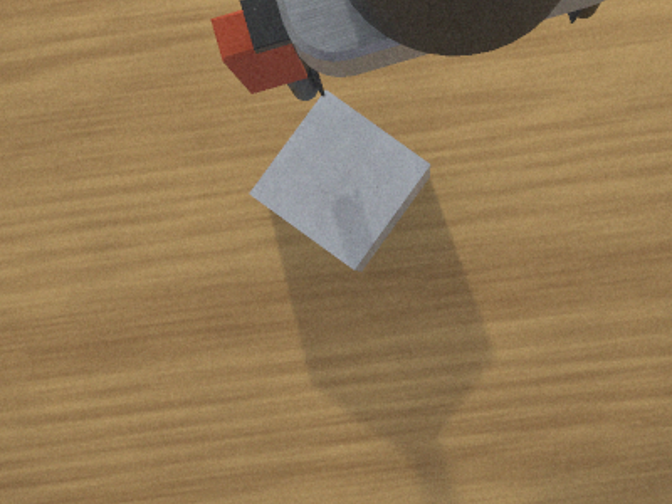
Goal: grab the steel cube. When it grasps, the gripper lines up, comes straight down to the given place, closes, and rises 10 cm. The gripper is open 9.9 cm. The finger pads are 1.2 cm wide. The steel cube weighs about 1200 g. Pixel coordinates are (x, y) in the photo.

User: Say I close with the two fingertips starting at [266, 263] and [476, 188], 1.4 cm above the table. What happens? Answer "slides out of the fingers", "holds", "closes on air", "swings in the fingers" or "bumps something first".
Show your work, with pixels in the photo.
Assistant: Way in: clear.
The fingers overlap it by 4.0 cm from their tips.
They meet a corner or a slope.
That's too steep for friction to hold.
Answer: slides out of the fingers
